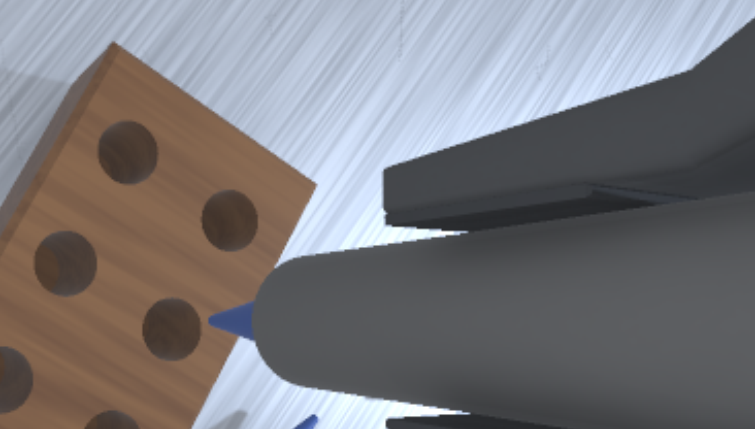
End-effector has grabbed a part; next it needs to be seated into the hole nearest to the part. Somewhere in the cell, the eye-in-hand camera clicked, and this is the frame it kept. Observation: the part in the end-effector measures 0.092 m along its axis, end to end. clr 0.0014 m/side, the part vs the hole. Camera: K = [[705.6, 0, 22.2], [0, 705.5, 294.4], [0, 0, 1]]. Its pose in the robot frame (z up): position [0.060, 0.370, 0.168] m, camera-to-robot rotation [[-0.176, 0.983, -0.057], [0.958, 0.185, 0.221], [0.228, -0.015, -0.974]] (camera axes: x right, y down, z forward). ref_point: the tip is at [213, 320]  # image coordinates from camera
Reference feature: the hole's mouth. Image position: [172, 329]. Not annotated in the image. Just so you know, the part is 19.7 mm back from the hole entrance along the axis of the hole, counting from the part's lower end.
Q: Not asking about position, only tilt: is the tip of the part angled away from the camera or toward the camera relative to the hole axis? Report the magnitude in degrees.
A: away, 1°
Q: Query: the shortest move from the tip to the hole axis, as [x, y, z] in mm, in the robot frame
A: [2.0, 1.6, 0.0]
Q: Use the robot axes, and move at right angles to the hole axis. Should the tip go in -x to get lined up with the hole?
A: no
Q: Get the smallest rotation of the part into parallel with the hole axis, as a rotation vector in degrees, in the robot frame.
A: [-1, 1, 0]
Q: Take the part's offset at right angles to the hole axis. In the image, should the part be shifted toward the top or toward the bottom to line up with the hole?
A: Toward the bottom
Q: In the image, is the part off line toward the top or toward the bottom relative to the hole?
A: Toward the top
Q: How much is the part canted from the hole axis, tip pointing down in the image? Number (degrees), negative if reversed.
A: 1
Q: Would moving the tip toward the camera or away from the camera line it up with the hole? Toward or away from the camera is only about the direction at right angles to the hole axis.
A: away
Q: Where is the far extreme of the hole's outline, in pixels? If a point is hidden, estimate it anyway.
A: [201, 331]
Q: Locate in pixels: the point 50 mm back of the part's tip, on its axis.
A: [426, 322]
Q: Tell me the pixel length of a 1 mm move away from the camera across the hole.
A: 4.4
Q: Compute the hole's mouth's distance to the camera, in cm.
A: 15.1 cm
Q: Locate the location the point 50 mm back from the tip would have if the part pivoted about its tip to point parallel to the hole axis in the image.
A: [430, 329]
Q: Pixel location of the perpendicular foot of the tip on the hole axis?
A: [219, 332]
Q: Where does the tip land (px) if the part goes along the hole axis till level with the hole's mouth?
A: [166, 318]
